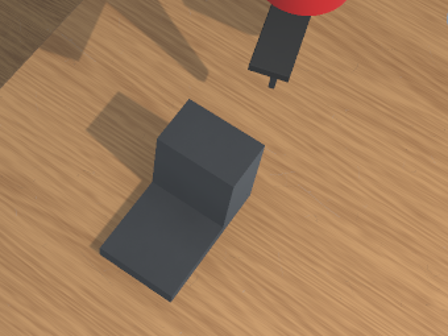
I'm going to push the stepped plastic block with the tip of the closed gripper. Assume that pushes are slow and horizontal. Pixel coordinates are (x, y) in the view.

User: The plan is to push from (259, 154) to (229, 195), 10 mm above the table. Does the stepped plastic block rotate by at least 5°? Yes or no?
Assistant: Yes

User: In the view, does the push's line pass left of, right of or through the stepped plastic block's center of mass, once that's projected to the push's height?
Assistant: Right of it

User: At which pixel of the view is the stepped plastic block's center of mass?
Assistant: (196, 183)
